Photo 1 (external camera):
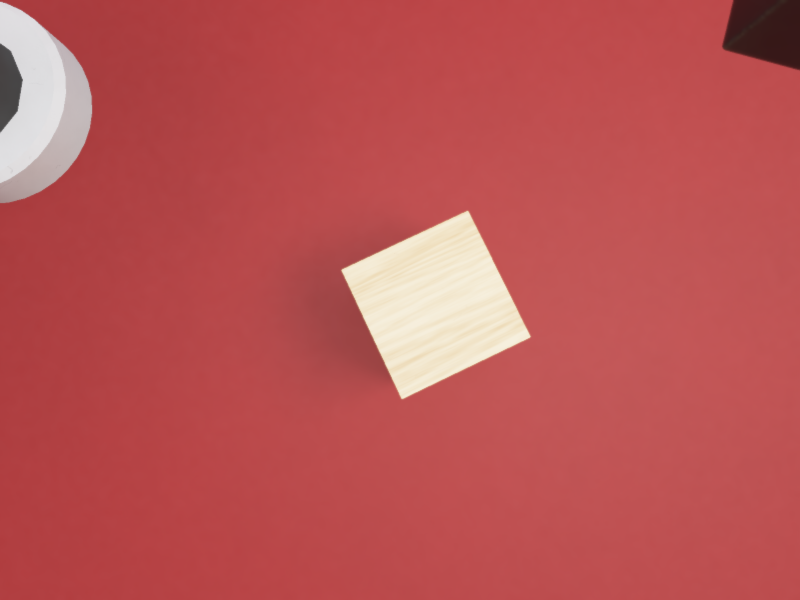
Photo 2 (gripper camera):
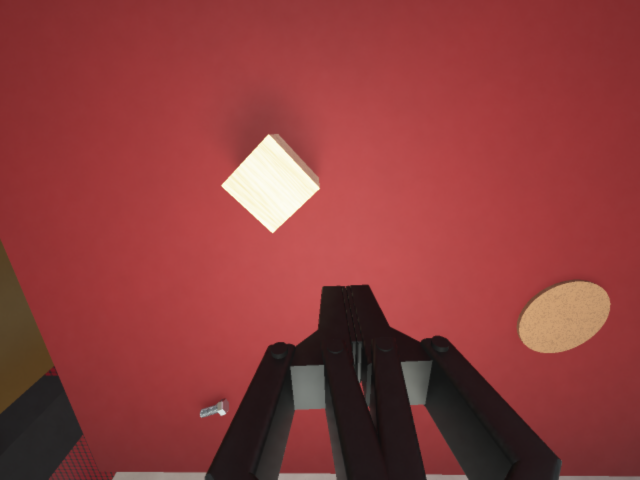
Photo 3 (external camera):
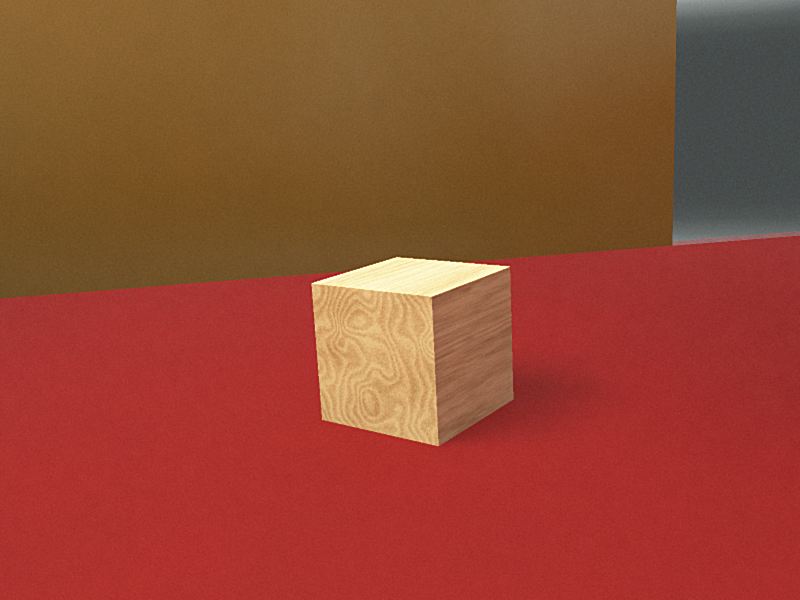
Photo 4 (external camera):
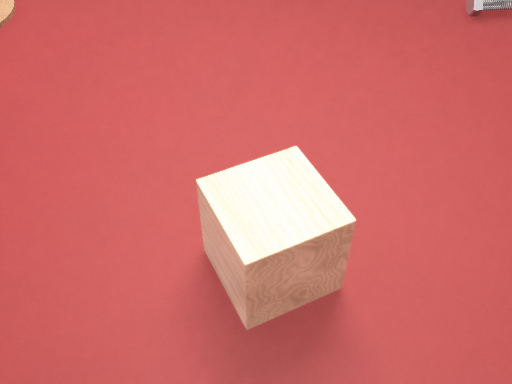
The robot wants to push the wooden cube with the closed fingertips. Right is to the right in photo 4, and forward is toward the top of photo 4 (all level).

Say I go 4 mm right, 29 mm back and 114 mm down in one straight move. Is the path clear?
No.
